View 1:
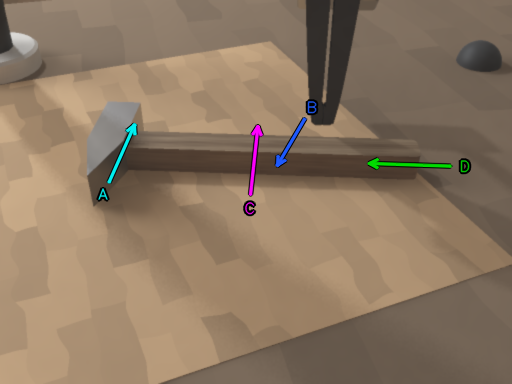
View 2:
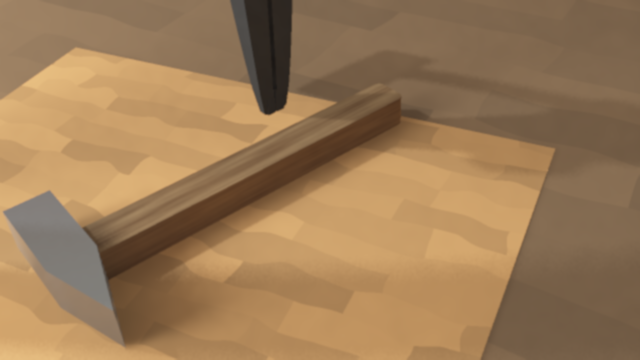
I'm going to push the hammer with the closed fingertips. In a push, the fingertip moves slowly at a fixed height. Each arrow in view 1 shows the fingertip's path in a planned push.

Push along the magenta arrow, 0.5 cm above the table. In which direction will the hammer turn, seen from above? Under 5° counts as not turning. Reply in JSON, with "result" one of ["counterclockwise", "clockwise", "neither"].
{"result": "counterclockwise"}
